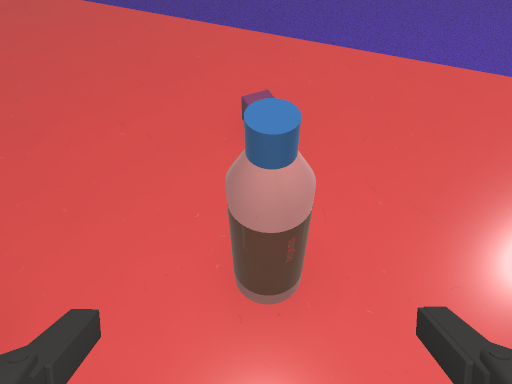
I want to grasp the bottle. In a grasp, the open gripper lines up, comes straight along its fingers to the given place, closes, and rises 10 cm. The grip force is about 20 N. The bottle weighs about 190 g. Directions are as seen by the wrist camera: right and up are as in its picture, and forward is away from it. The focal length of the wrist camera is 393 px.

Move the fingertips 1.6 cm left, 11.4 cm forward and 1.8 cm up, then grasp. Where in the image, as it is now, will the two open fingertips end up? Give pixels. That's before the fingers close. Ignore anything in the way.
(147, 232) and (314, 230)

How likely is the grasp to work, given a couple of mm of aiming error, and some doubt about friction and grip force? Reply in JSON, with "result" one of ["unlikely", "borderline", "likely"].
{"result": "borderline"}
